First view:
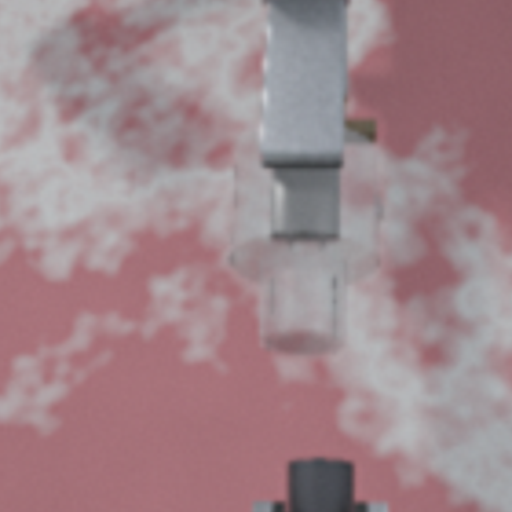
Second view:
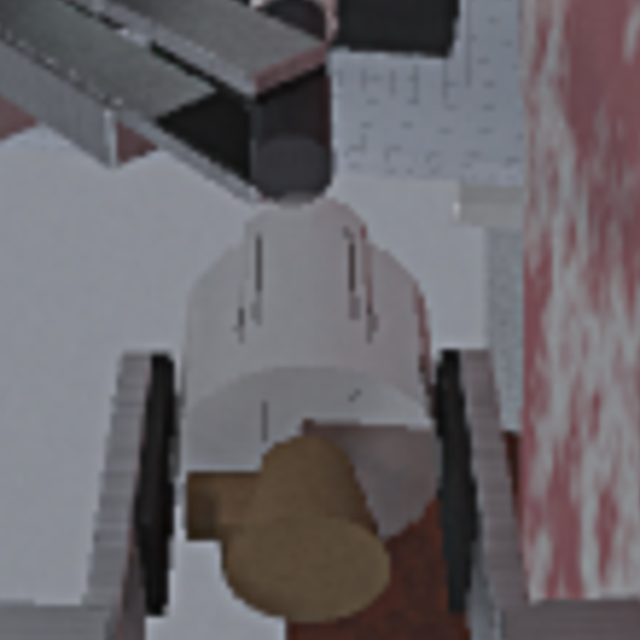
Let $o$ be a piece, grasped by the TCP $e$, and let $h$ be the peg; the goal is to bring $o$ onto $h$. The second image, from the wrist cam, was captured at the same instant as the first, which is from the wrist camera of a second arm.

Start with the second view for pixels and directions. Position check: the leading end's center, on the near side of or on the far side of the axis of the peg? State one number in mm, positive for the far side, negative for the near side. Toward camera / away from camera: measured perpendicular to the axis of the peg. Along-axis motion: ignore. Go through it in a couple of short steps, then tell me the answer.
The second view: leading end at (305, 245), peg at (291, 171)
The first view: leading end at (302, 344), peg at (320, 463)
Let g be the gap along the axis, d the offset away from the second view's camera, and s the offset to the right in the second view
s ≈ 2.0 mm
In the second view it looks 10.5 mm out along the axis: 0.55 g + 0.84 d - 0.01 s = 10.5
In the first view it looks 25.0 mm out along the axis: 0.98 g - 0.17 s = 25.0
Solving: g = 25.9 mm, d = -4.4 mm
Answer: -4.4
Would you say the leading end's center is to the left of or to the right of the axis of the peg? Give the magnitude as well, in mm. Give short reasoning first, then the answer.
Leading end at (305, 245), peg at (291, 171)
Gap along the axis ≈ 25.7 mm
Pushed straight on, it lands at (304, 149)
Its miss has a component of 12.7 px right
Scale that way ≈ 6.27 px/mm
Offset = 12.7 / 6.27 = 2.0 mm
Answer: right, 2.0 mm
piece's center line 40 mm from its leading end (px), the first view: (305, 176)
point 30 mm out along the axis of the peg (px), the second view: (291, 286)
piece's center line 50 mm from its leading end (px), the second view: (306, 500)
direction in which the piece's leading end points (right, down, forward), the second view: [0.00, -0.55, 0.84]
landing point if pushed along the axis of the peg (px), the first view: (300, 465)
